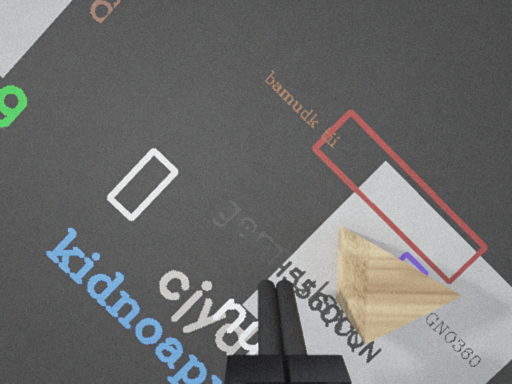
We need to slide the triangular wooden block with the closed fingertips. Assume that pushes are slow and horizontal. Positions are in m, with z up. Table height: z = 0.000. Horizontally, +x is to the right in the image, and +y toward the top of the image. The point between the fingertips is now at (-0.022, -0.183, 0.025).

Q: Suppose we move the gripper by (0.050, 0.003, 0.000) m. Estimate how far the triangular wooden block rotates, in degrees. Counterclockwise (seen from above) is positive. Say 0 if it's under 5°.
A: 0

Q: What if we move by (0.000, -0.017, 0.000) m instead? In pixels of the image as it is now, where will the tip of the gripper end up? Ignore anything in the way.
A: (275, 316)

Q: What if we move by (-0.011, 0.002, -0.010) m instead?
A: (255, 275)

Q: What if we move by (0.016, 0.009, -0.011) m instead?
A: (301, 263)

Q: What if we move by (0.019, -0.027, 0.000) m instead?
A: (308, 334)

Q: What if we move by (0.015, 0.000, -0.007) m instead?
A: (299, 280)

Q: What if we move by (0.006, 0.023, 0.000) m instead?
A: (286, 245)
